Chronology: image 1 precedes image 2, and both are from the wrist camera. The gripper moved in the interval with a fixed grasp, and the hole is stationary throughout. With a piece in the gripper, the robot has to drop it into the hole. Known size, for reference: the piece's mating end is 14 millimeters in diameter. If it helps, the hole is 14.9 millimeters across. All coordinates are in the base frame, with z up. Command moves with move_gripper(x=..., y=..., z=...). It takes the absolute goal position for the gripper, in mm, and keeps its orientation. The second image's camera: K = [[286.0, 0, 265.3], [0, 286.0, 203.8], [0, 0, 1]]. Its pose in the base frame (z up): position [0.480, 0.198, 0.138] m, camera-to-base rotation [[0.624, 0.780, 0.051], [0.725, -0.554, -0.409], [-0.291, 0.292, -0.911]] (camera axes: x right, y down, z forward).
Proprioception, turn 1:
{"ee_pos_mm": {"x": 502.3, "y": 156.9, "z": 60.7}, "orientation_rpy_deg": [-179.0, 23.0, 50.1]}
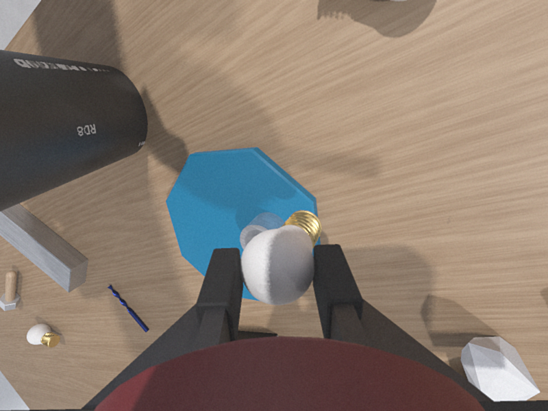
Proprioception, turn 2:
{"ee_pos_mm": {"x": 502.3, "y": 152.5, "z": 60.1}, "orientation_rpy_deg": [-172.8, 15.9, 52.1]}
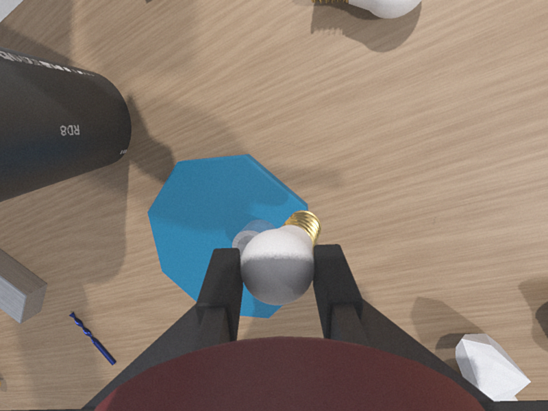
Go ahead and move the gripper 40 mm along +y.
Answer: move_gripper(x=502.3, y=192.5, z=60.1)
